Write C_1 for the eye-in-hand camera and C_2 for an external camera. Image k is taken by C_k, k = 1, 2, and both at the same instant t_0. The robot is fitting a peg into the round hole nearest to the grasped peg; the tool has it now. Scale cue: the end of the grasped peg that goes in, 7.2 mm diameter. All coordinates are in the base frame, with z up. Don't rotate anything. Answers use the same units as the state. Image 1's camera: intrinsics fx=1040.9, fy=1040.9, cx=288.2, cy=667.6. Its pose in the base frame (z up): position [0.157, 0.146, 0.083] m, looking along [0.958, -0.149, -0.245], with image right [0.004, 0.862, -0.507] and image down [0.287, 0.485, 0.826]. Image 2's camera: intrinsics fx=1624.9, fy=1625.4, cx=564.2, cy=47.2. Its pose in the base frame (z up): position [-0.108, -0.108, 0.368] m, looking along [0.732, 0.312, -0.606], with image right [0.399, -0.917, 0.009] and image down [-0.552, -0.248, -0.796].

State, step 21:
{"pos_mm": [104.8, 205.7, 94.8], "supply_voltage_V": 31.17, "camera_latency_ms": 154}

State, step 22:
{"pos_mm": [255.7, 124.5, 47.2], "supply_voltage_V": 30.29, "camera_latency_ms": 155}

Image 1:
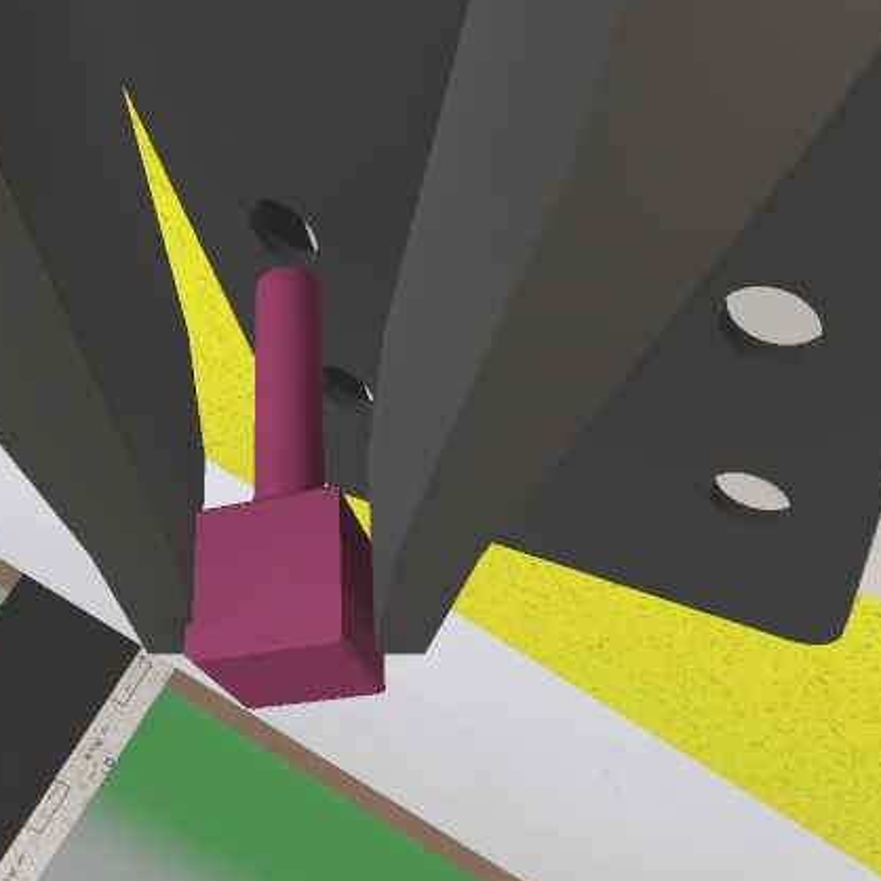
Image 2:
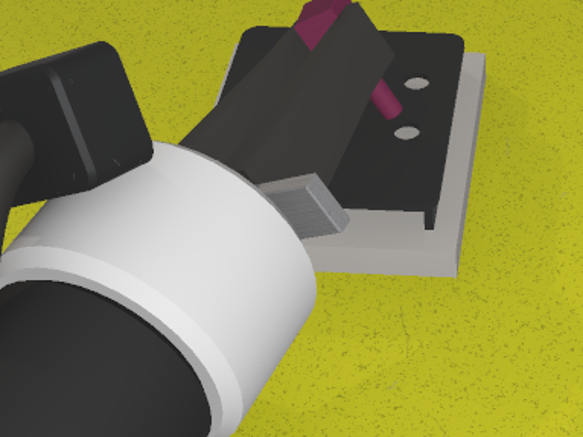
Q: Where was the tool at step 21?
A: [104.8, 205.7, 94.8]

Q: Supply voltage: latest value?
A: 30.29 V

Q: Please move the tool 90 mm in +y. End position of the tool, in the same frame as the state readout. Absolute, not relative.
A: [255.7, 214.5, 47.2]

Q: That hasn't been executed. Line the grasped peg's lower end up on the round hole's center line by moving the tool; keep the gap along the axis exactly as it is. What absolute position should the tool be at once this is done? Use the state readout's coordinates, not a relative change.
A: [255.8, 120.1, 47.2]
